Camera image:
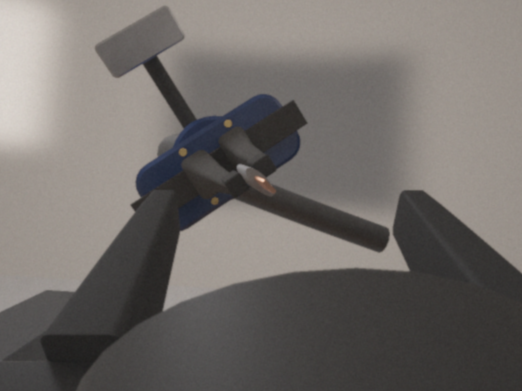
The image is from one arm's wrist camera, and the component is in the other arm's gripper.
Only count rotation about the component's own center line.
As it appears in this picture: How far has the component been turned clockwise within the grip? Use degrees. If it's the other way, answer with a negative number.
-13
